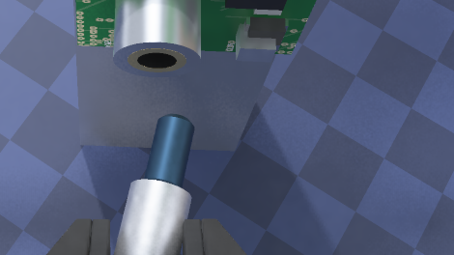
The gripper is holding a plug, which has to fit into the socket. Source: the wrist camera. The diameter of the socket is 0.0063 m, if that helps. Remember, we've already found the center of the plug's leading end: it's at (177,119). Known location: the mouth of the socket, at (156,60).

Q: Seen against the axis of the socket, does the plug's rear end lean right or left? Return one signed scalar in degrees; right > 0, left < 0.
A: -11

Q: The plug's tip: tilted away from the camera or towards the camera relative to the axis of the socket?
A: away

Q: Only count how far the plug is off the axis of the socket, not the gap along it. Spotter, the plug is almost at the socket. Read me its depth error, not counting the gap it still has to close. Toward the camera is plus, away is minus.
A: +6.7 mm

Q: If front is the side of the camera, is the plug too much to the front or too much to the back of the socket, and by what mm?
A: Too much to the front, 6.7 mm.

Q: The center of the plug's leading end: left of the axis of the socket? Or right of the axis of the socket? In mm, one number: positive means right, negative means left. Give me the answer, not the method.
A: 3.2

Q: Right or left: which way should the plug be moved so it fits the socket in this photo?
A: left
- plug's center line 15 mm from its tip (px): (154,219)
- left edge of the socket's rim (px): (137,60)
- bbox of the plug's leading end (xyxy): [164, 113, 190, 125]
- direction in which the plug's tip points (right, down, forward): [0.22, -0.84, 0.50]
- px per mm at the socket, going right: 6.3
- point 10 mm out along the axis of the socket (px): (155,120)
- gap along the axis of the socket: 12.2 mm
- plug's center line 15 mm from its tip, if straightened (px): (176,223)
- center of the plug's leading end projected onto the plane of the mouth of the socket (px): (178,42)
